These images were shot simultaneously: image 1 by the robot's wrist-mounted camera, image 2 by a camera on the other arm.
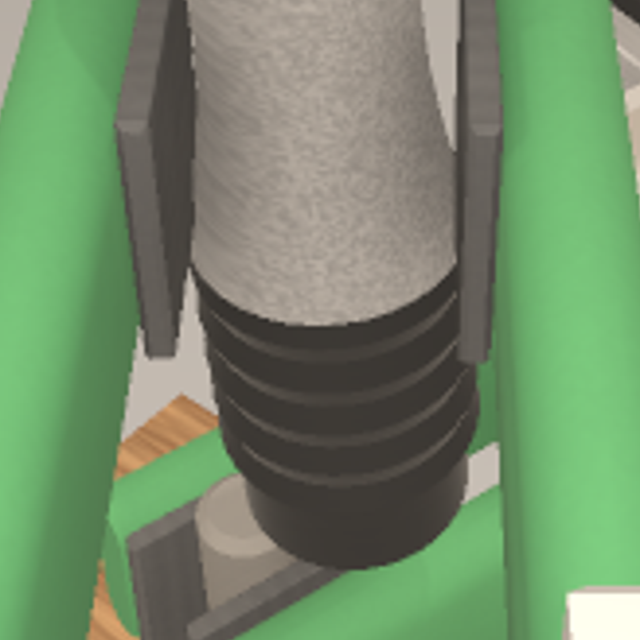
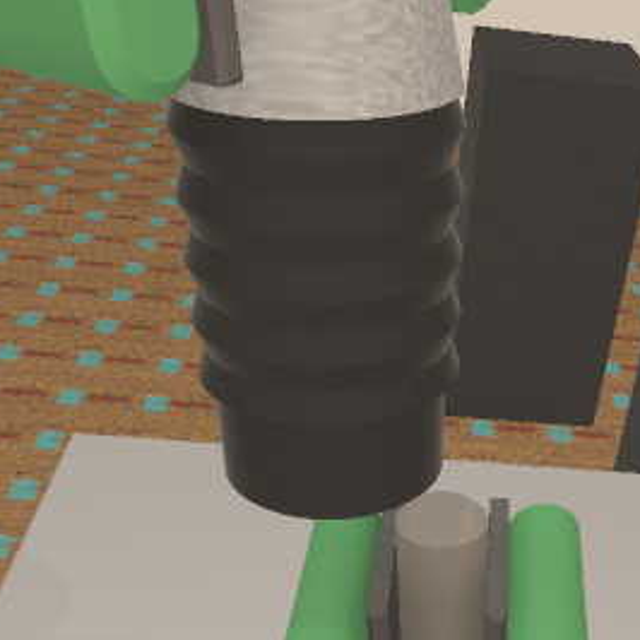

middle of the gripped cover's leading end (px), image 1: [356, 475]
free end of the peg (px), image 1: [245, 505]
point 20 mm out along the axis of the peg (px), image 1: [229, 363]
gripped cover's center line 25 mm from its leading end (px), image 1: [335, 277]
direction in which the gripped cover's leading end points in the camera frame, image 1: [0.07, 0.78, 0.62]
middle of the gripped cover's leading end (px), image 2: [335, 462]
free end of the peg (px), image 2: [441, 510]
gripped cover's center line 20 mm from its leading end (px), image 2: [324, 241]
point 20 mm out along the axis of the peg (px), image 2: [439, 323]
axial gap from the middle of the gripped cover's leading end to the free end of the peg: 9 mm
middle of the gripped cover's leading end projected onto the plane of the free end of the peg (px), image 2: [342, 546]
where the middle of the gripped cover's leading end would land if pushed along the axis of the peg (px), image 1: [359, 540]

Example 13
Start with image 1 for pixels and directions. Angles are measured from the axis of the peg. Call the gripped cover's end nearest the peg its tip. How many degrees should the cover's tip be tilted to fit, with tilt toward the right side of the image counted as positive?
-2°

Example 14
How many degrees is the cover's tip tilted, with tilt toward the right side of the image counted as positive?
2°

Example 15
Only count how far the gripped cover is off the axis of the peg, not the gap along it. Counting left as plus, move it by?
10 mm

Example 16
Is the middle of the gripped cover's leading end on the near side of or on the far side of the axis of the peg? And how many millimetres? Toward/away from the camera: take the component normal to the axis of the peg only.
near side, 5 mm

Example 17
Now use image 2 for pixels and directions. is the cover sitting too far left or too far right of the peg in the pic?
too far left

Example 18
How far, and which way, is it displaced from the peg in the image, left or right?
10 mm left

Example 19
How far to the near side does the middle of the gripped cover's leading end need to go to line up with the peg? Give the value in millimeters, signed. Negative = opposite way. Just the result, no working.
-5

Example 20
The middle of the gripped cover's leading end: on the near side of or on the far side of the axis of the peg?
near side
